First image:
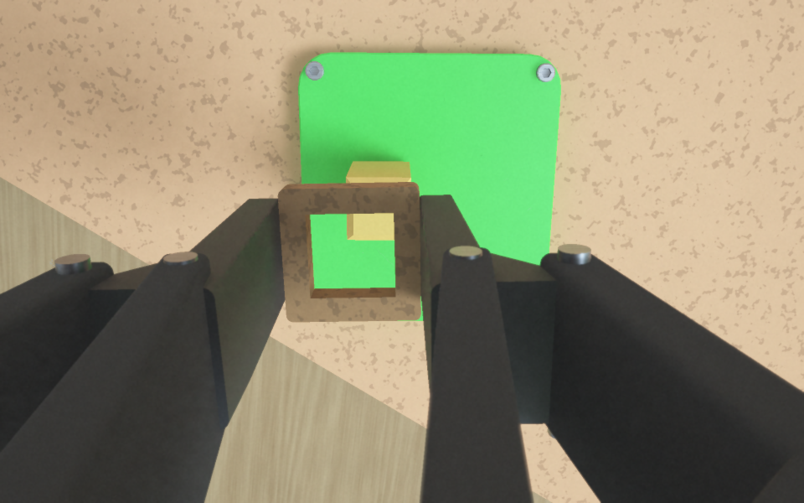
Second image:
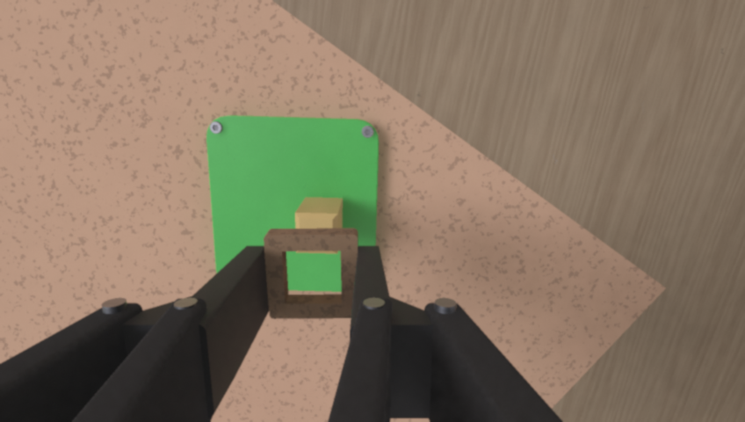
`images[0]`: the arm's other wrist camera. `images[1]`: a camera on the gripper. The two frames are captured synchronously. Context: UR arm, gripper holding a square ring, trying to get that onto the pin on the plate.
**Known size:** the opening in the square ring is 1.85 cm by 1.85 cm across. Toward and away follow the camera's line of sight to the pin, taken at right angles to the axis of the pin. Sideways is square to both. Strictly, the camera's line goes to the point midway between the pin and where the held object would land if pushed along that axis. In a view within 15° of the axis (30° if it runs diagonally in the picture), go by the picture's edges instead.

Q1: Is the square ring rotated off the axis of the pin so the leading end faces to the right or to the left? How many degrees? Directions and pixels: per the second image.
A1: Left, 1°
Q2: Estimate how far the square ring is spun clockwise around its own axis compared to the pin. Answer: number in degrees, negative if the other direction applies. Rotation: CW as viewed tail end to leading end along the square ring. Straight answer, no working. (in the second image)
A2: -2
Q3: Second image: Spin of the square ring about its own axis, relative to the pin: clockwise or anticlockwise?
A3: Anticlockwise
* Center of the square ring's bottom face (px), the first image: [353, 248]
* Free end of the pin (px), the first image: [378, 210]
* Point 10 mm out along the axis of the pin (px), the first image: [377, 219]
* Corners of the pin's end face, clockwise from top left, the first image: [352, 185], [403, 186], [403, 235], [353, 234]
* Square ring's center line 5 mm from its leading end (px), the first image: [351, 254]
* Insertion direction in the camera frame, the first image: [0.00, -0.28, 0.96]
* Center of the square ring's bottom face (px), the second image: [314, 269]
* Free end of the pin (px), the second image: [316, 234]
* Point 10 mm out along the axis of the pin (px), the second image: [312, 242]
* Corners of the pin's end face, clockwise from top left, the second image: [299, 218], [332, 219], [332, 250], [299, 250]
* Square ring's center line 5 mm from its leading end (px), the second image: [312, 275]
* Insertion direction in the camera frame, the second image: [0.00, -0.26, 0.97]
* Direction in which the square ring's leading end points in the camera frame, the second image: [-0.01, -0.28, 0.96]
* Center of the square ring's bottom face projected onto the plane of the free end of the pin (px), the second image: [326, 235]
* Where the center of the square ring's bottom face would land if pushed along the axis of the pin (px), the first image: [362, 210]
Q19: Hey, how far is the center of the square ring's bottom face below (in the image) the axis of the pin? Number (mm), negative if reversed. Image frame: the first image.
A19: 0
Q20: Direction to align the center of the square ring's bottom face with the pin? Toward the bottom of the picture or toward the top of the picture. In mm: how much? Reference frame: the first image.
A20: 0 mm
